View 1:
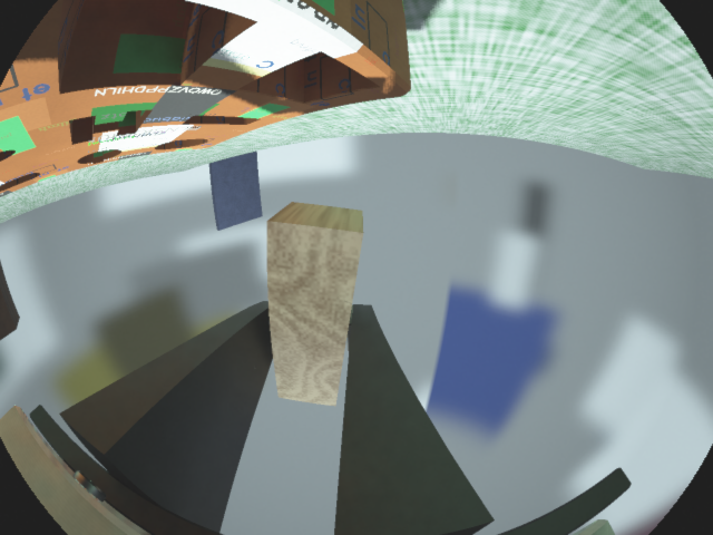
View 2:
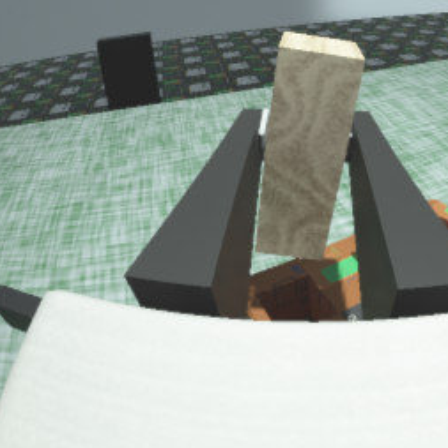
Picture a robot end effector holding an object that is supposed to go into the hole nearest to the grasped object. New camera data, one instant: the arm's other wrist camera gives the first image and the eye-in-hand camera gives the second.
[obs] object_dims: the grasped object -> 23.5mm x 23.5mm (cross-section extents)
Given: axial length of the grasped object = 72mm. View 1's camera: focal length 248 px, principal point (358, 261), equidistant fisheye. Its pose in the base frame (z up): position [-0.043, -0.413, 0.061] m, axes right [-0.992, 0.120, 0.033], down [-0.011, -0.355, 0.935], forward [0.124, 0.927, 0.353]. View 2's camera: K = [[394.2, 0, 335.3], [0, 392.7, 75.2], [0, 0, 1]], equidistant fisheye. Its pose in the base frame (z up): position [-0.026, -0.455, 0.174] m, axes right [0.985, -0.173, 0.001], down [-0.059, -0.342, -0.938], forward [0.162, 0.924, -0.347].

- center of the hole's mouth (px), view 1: (310, 84)
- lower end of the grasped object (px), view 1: (321, 214)
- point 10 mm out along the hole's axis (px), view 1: (311, 120)
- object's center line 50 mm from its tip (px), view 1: (311, 346)
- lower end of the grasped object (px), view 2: (290, 235)
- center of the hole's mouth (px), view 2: (296, 304)
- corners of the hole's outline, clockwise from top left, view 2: (255, 294), (308, 274), (339, 313), (282, 338)
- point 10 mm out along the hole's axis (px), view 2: (294, 290)
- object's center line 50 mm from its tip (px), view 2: (309, 111)
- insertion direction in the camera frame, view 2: [0.00, 0.94, 0.35]
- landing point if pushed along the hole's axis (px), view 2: (295, 293)
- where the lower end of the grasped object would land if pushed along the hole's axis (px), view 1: (315, 91)
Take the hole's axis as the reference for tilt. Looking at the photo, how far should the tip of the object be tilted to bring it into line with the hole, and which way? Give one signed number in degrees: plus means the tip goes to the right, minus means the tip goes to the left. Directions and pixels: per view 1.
-9.3°
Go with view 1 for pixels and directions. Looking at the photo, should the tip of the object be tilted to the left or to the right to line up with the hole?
To the left.
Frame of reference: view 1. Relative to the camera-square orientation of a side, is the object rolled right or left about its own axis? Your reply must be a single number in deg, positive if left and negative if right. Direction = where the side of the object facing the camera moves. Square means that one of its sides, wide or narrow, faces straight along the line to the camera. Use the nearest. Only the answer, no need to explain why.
7.2
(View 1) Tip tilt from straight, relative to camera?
5.8° toward the camera.
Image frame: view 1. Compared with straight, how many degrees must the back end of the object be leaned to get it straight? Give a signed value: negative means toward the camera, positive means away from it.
-5.8°
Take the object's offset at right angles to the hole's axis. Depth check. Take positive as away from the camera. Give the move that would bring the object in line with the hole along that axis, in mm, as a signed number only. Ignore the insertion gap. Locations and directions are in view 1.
-6.2
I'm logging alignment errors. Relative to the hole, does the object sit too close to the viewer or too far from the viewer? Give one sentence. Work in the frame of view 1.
It sits too far from the viewer.
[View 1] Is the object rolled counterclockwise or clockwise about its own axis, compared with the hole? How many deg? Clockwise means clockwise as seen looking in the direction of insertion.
clockwise, 28.3°
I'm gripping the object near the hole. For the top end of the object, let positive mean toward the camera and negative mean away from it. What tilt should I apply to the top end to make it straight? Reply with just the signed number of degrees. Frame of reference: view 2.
3.1
